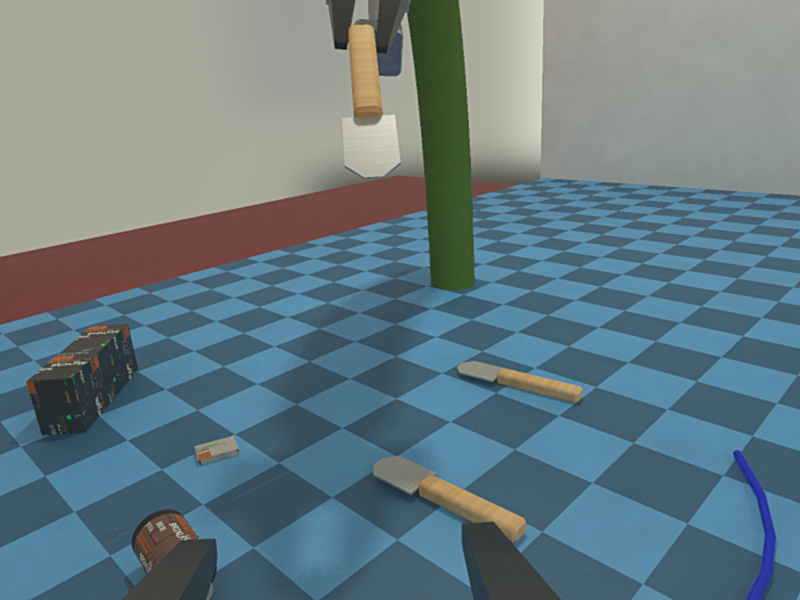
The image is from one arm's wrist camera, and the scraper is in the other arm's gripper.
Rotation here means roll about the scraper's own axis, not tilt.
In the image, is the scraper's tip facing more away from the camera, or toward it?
toward

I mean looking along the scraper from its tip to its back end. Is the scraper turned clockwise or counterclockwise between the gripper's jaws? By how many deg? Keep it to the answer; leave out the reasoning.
counterclockwise, 5.0°

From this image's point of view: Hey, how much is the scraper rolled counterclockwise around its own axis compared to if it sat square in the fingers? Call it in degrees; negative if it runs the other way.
5.0
